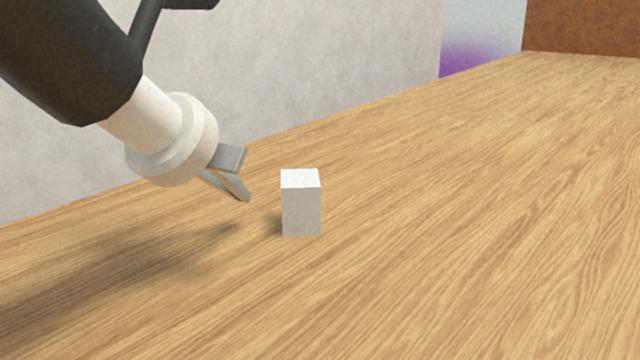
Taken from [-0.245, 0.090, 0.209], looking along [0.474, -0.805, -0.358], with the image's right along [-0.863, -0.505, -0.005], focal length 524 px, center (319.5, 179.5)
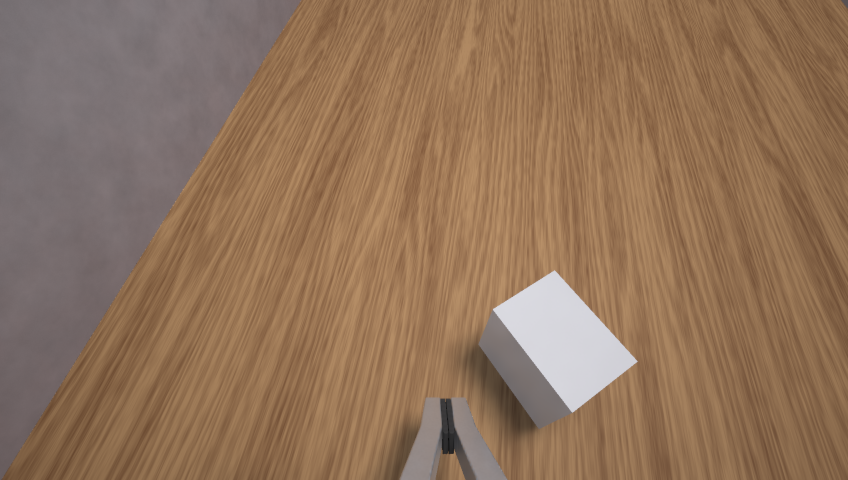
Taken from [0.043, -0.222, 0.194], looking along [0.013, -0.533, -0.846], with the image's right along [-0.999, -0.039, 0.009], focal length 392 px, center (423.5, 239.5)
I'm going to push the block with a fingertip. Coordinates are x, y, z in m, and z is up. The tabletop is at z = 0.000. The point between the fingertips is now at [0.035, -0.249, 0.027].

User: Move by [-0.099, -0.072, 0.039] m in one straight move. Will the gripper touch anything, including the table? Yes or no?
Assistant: Yes

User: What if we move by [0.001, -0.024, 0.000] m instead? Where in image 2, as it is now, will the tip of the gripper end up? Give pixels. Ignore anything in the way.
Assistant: [443, 348]

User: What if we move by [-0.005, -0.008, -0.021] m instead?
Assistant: [452, 397]
